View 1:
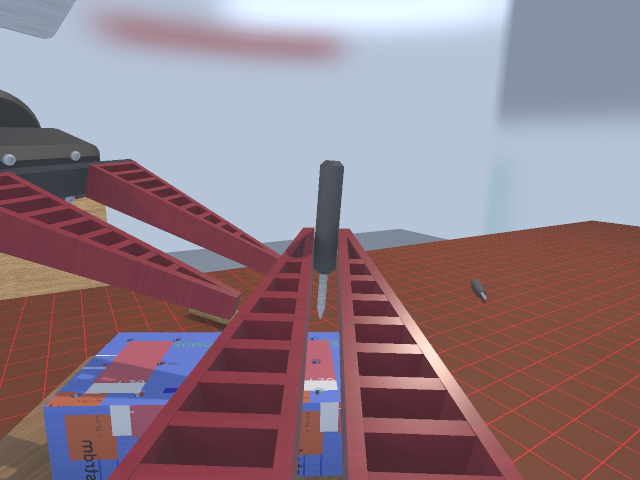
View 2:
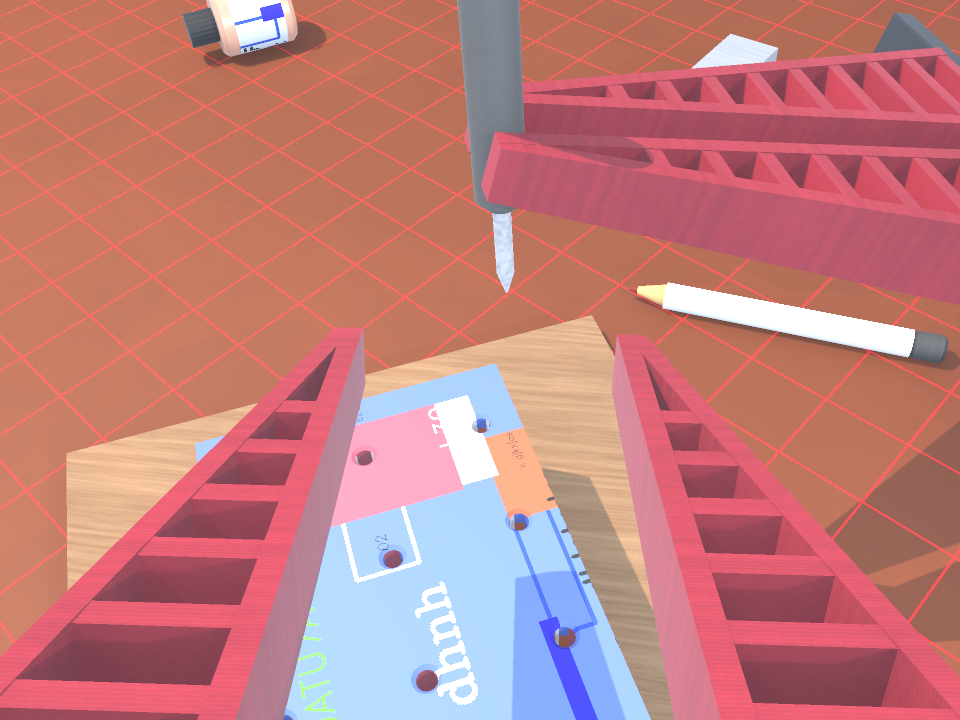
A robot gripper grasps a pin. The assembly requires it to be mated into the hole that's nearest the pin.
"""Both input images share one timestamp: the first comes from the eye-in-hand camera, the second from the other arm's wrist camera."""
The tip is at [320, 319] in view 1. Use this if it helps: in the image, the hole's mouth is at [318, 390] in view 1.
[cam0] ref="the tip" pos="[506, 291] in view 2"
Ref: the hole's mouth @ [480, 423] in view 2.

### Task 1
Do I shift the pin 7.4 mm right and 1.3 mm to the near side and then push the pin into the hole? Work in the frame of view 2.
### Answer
Not yet. That move goes the wrong way. Tilt the pin's upper end 3 degrees to the near side, pivoting on its tip. Move the pin 7.4 mm left and 1.3 mm to the near side. Then slide it straight in.
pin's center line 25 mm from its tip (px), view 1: [324, 262]
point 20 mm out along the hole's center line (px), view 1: [319, 351]
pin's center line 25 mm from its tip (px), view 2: [499, 185]
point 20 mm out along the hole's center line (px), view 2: [475, 364]
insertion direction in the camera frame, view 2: [0.06, 0.67, 0.74]
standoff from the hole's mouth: 38.9 mm
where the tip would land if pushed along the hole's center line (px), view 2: [513, 416]
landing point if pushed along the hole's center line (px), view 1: [318, 400]
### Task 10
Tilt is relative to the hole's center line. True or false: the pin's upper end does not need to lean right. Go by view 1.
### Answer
true
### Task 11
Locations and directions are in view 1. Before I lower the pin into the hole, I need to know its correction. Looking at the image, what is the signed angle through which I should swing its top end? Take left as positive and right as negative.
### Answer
3°
